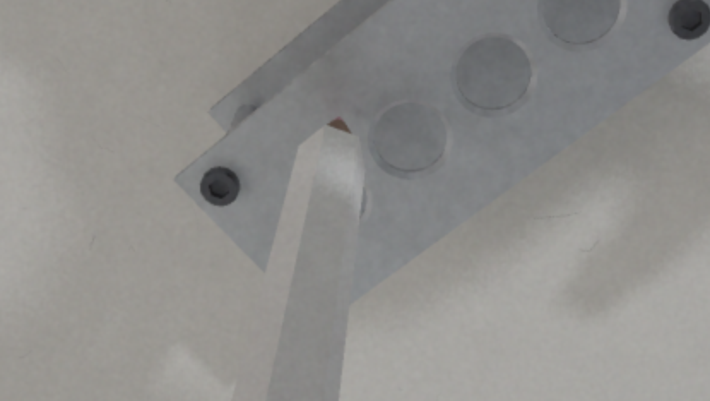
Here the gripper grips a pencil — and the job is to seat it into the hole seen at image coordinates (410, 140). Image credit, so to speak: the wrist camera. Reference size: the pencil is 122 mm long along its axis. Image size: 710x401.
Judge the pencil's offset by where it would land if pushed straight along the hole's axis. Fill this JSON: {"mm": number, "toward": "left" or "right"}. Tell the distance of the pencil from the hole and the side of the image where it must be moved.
{"mm": 11.6, "toward": "right"}
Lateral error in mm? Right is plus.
-11.6 mm
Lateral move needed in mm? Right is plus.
11.6 mm
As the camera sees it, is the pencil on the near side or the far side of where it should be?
the near side
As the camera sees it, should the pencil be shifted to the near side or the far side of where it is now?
the far side
